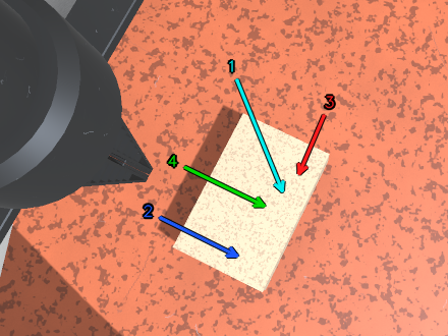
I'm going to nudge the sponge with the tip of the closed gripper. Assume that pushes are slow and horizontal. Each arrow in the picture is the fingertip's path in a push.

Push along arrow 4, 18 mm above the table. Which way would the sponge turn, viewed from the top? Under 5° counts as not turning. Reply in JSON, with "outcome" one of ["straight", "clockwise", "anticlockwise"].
{"outcome": "straight"}
